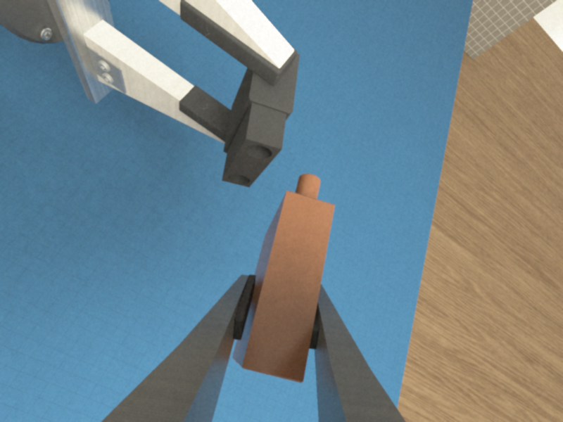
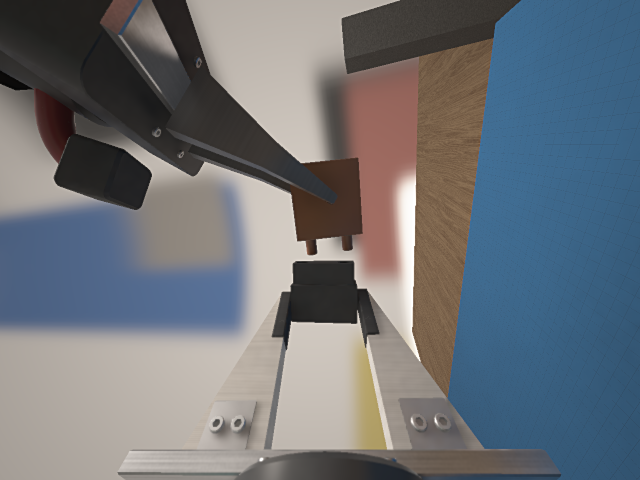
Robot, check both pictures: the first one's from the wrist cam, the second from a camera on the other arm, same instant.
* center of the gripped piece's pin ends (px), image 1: (300,194)
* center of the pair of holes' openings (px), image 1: (247,167)
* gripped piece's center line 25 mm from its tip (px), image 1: (286,255)
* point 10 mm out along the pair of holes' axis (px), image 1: (243,193)
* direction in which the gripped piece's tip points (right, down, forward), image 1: [0.22, -0.89, 0.40]
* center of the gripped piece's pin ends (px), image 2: (330,252)
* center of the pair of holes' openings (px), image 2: (323,262)
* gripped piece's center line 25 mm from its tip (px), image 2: (326,217)
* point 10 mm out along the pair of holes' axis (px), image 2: (323,246)
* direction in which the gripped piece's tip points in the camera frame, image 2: [0.11, 0.97, 0.23]
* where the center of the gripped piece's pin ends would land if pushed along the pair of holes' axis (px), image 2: (330,257)
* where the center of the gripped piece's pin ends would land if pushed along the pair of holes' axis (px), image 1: (301,184)
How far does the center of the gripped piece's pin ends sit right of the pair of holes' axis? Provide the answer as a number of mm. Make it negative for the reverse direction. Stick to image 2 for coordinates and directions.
4.5
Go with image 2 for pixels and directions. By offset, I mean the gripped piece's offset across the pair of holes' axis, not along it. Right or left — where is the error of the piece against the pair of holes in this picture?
Right
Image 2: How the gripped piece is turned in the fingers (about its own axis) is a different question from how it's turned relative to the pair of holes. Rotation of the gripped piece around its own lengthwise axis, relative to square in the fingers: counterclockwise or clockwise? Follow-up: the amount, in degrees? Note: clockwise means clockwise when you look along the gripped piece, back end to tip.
9° clockwise
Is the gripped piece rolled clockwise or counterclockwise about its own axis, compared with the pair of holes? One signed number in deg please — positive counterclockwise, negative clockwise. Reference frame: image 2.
11
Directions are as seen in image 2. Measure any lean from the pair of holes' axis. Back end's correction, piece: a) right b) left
a
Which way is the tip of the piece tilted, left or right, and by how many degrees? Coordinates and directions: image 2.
Right, 4 degrees
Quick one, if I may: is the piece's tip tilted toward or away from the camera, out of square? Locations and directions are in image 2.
Away
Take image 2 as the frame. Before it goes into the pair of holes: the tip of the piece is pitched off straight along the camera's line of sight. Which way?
Away from the lens
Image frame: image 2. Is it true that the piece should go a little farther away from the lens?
No
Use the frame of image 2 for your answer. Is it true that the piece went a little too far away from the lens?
Yes
